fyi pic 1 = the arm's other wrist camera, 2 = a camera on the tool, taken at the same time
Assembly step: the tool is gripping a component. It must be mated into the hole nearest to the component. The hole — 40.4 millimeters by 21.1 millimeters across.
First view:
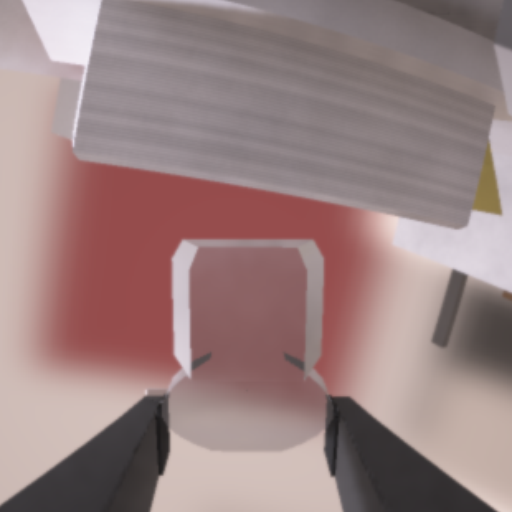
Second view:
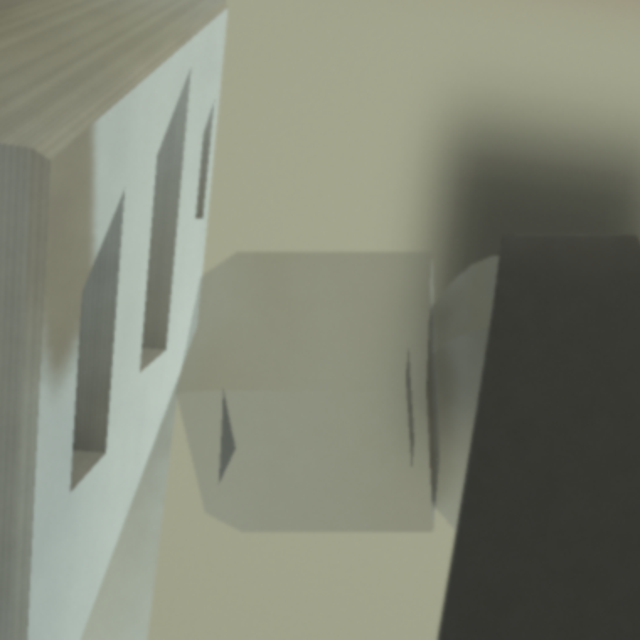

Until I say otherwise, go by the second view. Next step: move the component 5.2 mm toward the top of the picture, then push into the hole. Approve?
No. Tilt the component's back end 6 degrees toward the bottom of the picture and 11 degrees to the far side, pivoting on its leading end. Twist it 17 degrees clockwise, as seen from its back end. Then make that move, and guide it straight in.
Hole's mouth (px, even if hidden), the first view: (275, 182)
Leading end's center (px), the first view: (248, 243)
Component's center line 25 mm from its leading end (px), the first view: (247, 348)
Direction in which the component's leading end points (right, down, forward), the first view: [0.00, -0.98, -0.21]
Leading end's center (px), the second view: (205, 410)
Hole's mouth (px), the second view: (96, 358)
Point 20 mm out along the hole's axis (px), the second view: (253, 374)
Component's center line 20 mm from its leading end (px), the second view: (358, 410)
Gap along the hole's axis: 14.6 mm
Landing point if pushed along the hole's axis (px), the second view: (89, 399)
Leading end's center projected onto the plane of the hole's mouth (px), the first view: (261, 180)

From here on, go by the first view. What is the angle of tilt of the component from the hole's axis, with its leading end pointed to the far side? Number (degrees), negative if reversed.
3

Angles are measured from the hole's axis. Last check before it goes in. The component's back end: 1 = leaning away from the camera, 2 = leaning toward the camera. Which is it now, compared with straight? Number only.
2
